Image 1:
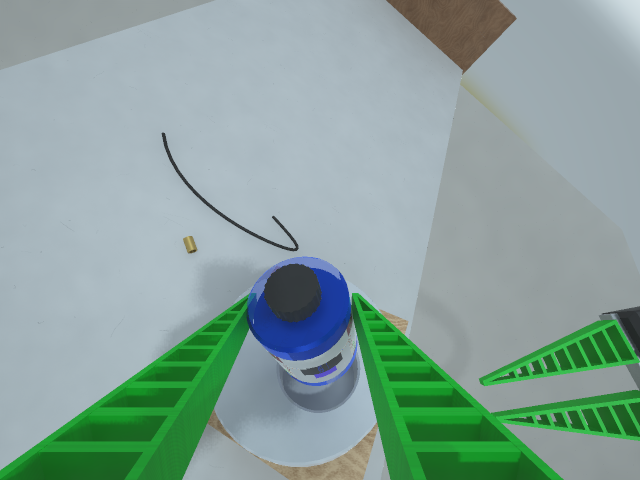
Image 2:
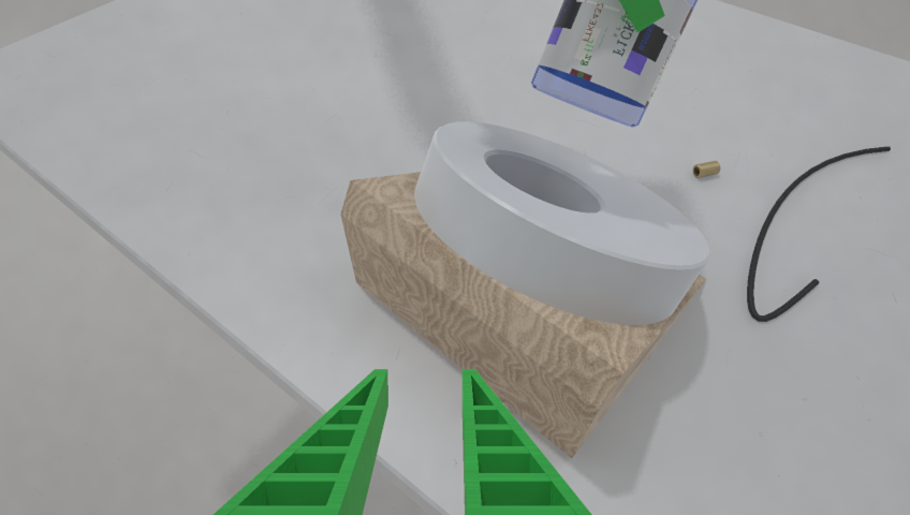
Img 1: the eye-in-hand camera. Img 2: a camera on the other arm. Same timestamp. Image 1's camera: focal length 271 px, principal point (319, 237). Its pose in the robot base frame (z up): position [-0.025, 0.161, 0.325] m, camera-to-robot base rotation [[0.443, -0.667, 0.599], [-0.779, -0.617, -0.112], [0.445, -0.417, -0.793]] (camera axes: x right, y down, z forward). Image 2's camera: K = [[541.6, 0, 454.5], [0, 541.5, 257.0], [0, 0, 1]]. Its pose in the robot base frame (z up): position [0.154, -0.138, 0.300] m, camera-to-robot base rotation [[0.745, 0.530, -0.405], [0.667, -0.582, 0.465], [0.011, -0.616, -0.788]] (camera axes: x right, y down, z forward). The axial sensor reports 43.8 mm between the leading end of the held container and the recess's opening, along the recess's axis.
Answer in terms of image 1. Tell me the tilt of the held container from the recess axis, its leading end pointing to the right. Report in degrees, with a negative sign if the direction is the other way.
10
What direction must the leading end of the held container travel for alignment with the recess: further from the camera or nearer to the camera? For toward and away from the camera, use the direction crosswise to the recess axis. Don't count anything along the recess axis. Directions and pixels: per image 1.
Nearer
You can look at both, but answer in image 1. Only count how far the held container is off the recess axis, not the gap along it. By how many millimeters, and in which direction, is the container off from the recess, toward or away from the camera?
2.0 mm away from the camera
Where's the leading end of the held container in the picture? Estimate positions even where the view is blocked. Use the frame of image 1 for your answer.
(318, 343)
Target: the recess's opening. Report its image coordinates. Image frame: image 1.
(318, 363)
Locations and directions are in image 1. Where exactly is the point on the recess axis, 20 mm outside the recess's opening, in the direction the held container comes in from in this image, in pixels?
(318, 356)
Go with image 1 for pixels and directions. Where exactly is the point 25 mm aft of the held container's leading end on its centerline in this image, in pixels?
(312, 330)
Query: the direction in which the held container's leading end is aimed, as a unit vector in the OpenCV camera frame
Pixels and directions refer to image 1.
[0.17, 0.65, 0.74]
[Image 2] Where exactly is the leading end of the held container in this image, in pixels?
(582, 107)
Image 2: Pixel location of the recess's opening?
(544, 179)
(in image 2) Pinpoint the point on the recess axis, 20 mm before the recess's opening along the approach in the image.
(559, 147)
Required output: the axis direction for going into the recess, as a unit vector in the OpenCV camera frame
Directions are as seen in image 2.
[-0.34, 0.82, 0.45]
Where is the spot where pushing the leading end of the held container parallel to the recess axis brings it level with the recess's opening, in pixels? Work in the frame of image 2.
(548, 180)
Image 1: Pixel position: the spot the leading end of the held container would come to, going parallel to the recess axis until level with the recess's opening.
(318, 361)
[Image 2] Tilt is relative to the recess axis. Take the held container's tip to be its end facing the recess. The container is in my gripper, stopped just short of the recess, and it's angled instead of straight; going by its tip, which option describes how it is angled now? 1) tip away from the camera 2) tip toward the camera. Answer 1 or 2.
2
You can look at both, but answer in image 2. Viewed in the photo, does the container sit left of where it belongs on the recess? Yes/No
No
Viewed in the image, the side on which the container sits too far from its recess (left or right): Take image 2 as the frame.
Right
